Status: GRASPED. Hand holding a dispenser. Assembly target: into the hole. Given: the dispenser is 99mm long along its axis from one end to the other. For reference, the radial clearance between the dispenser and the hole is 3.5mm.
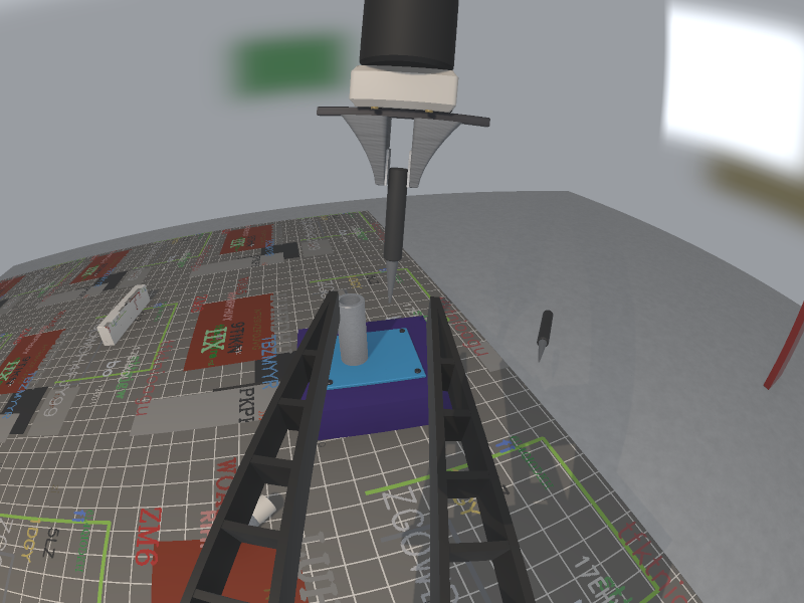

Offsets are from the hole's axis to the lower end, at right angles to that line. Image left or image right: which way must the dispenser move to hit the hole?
Image left
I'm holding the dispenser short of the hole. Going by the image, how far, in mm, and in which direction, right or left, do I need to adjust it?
30.3 mm, left
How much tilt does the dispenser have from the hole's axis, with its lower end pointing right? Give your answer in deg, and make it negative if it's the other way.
-4.6
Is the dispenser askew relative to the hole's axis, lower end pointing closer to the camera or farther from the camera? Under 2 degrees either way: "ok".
closer
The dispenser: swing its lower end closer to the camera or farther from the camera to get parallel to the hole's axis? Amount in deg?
farther, 3.5 degrees
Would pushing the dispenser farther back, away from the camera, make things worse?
No
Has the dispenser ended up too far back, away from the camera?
No
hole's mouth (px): (349, 300)
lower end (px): (389, 302)
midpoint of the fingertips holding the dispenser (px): (397, 185)
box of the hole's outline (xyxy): [339, 295, 360, 305]
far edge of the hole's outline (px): (349, 295)
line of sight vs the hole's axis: 61.5 degrees
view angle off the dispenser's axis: 64.6 degrees
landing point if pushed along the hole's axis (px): (389, 304)
